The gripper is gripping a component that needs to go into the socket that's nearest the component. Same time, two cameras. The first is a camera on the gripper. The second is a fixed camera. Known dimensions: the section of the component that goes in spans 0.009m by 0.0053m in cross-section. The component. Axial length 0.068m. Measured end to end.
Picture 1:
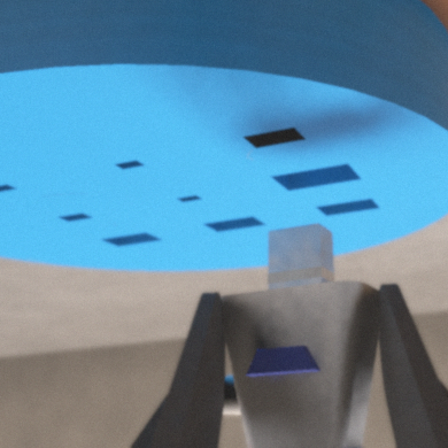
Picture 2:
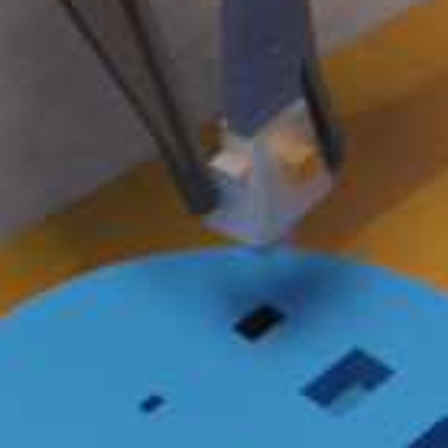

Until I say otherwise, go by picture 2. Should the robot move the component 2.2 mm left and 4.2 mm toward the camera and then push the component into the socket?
No. Twist the component 4 deg clockwise, as seen from its tail end. Then make that move, and guide it straight in.

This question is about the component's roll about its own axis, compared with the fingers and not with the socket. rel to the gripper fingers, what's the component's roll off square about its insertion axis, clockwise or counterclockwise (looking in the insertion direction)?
counterclockwise

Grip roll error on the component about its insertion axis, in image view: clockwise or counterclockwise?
counterclockwise
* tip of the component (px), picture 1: (300, 230)
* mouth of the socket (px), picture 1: (274, 138)
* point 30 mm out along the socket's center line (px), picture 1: (279, 313)
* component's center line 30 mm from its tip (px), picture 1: (305, 435)
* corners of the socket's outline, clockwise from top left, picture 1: (242, 136), (294, 127), (306, 139), (256, 148)
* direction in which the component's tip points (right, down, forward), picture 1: [-0.03, -0.90, 0.44]
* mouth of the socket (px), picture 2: (259, 322)
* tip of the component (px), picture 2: (269, 241)
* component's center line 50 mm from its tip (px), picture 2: (260, 30)
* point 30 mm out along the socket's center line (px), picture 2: (258, 208)
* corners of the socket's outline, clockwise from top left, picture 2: (230, 328), (265, 302), (287, 317), (253, 343)
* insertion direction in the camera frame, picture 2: [0.05, 0.67, 0.74]
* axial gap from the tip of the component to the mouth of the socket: 17.7 mm
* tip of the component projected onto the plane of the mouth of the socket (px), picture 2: (270, 307)
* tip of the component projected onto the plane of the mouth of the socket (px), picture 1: (296, 130)

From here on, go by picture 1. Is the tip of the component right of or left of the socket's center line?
right

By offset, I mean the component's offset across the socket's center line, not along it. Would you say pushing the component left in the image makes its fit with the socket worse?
No
